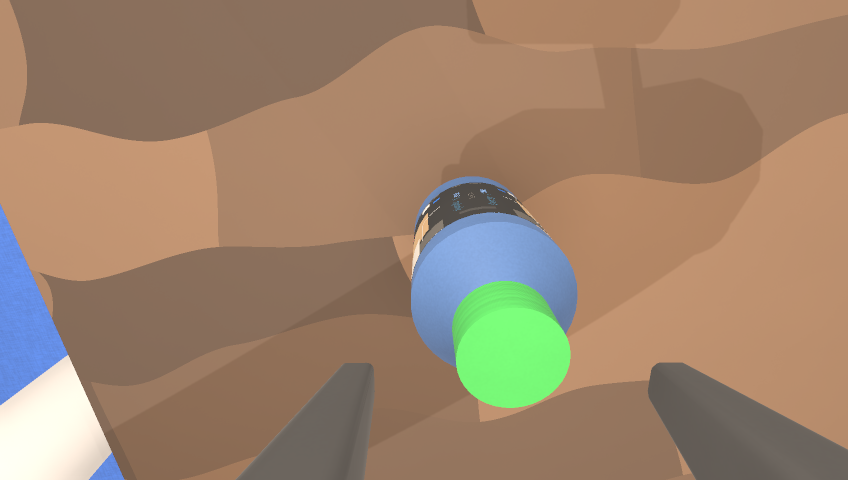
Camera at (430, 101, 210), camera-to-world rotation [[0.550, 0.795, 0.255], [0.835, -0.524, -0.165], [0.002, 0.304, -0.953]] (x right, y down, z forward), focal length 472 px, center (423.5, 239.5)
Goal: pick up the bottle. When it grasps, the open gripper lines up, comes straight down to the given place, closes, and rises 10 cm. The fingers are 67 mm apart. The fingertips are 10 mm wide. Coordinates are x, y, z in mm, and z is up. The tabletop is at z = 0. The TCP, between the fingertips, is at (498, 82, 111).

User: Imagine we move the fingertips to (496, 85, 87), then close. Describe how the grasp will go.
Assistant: It's held firmly, and lifts cleanly.

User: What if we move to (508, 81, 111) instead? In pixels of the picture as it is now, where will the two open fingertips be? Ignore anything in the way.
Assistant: (395, 410) and (664, 410)

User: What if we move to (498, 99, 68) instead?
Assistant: (429, 278) and (635, 277)

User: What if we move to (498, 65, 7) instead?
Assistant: (365, 265) and (511, 265)

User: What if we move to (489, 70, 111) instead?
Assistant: (312, 378) and (588, 377)

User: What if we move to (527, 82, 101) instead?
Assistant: (437, 434) and (677, 433)

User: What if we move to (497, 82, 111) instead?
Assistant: (372, 378) and (648, 378)

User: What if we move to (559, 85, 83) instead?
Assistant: (494, 459) and (696, 459)
